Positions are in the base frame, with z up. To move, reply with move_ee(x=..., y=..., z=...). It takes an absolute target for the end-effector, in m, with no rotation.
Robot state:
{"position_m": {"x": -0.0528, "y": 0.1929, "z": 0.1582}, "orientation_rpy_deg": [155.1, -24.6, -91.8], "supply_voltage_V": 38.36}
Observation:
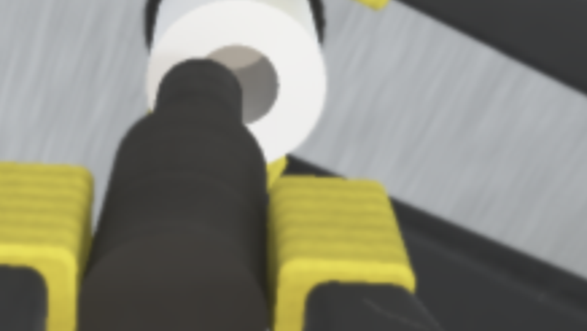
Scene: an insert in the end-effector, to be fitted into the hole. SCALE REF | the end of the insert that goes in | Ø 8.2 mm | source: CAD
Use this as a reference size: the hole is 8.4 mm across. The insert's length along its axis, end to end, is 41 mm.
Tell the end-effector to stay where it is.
move_ee(x=-0.0528, y=0.1929, z=0.1582)
